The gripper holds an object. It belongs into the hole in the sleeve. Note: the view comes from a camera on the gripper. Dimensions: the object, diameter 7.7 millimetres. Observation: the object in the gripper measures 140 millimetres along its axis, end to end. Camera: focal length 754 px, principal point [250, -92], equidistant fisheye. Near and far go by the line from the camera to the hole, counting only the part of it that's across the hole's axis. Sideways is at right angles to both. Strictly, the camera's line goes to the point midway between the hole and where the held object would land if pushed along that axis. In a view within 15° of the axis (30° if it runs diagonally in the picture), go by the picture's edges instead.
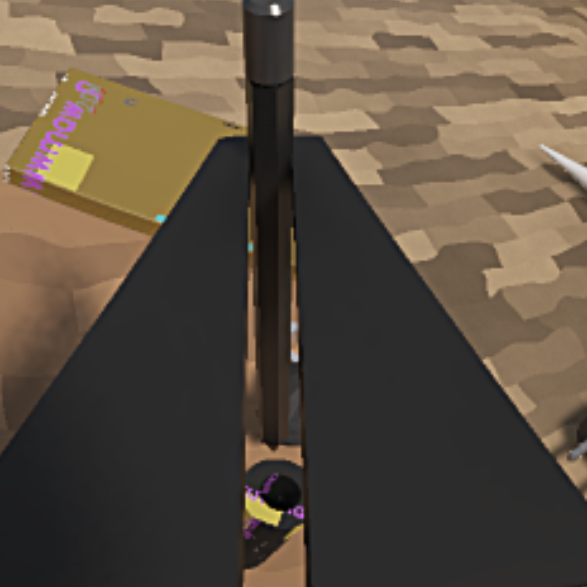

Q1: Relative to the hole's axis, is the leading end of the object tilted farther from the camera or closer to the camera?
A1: Farther

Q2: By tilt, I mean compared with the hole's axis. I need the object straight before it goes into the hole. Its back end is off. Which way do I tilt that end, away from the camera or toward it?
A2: Away from the camera.

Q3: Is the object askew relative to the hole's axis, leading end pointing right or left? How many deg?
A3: 14.1° right

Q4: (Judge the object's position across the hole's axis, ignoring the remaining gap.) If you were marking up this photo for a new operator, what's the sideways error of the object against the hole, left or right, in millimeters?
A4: Left, 8.7 mm

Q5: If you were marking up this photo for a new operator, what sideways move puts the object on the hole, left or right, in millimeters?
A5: Right, 8.7 mm

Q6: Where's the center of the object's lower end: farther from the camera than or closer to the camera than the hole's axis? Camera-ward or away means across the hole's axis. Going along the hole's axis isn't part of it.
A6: Farther

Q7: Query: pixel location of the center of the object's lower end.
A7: [273, 450]

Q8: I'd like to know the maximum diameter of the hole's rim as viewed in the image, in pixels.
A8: 43

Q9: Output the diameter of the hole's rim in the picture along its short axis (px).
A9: 36

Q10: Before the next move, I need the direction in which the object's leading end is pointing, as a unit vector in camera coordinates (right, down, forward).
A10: [0.03, 0.92, 0.39]

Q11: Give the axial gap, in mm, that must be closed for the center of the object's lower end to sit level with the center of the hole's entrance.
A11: 7.7 mm

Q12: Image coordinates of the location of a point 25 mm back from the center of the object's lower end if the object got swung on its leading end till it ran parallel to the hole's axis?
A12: [304, 408]

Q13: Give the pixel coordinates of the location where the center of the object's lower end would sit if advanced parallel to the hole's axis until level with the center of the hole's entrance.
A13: [265, 461]

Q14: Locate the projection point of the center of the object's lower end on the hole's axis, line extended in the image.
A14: [289, 482]

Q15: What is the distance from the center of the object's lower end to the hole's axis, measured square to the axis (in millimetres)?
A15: 10.3
